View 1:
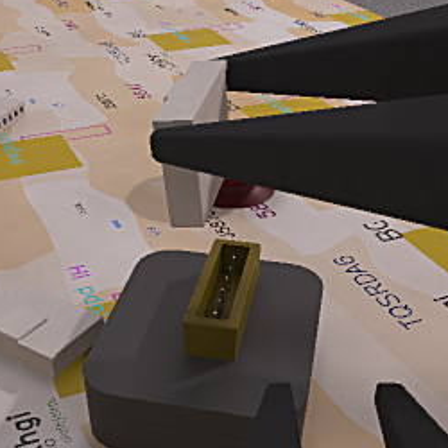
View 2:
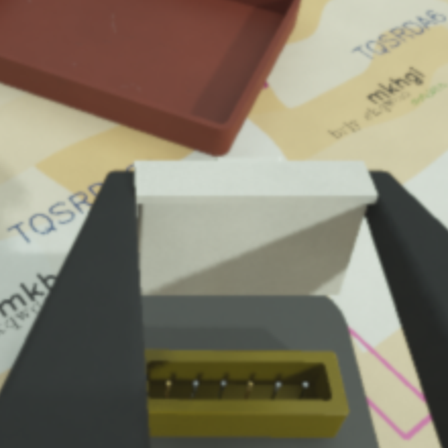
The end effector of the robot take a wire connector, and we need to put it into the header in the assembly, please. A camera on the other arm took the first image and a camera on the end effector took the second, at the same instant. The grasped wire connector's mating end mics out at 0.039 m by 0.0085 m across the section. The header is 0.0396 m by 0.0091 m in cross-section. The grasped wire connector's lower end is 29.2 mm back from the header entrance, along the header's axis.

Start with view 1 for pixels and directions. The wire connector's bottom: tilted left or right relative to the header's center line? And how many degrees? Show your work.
Bottom at (203, 191)
20 mm back along its center line: (195, 114)
If it were straight, that would be at (204, 114)
The difference has a component of 9.0 px left
At about 4.11 px/mm, that's 9.0 / 4.11 = 2.2 mm
Its rear end leans asin(2.2 / 20) = 6° that way, so its bottom points right
So: right, 6 degrees
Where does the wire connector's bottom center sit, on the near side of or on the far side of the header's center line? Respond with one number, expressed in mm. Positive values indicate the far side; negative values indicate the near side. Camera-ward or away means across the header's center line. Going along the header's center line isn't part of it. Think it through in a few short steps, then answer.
View 1: bottom at (203, 191), header at (225, 279)
View 2: bottom at (235, 279), header at (238, 380)
Let g be the gap along the axis, d the offset away from view 1's camera, and s the offset to the right in view 1
s ≈ -6.6 mm
In view 1 it looks 22.7 mm out along the axis: 0.83 g + 0.55 d + 0.01 s = 22.7
In view 2 it looks -5.9 mm across the axis (right is positive): 0.85 d + 0.53 s = -5.9
Solving: g = 29.3 mm, d = -2.8 mm
So: -2.8
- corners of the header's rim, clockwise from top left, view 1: (222, 243), (250, 246), (228, 320), (195, 316)
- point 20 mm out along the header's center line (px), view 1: (227, 217)
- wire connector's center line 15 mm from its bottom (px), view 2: (244, 224)
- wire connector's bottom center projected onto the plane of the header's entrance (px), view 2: (216, 355)
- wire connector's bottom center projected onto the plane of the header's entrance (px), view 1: (202, 283)
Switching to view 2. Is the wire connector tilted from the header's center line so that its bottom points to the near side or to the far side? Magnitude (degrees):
near side, 6 degrees
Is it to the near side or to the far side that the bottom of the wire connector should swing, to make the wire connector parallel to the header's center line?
far side
